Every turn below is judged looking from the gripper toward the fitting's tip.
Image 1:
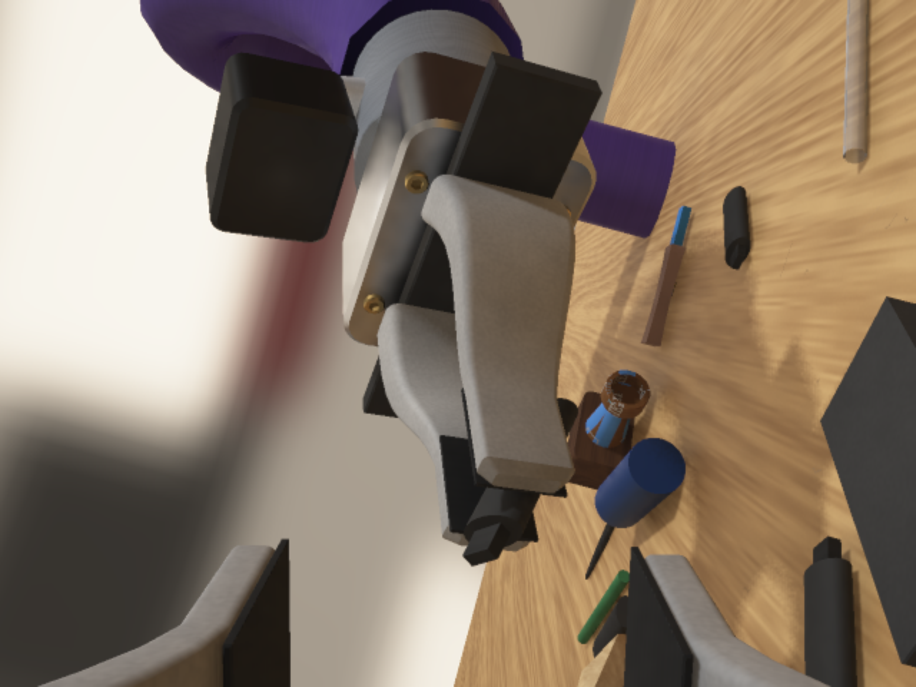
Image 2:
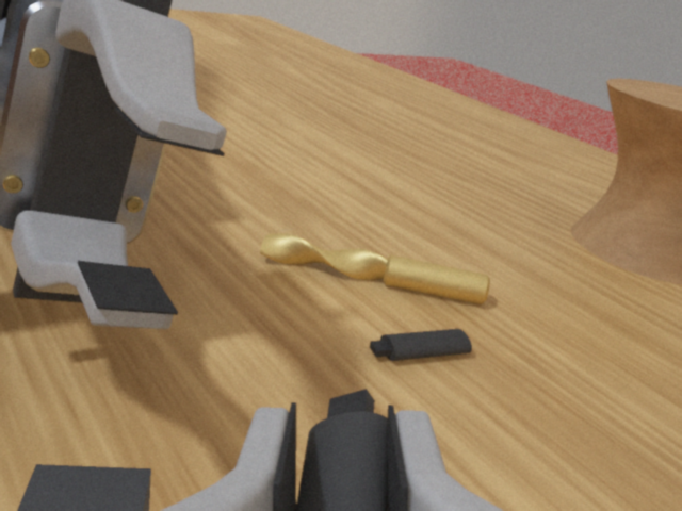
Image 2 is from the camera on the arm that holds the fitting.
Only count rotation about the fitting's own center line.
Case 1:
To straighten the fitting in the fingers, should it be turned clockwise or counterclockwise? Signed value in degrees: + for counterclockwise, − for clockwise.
-29
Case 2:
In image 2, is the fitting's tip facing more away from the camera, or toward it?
Away
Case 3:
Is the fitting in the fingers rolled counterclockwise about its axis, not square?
Yes
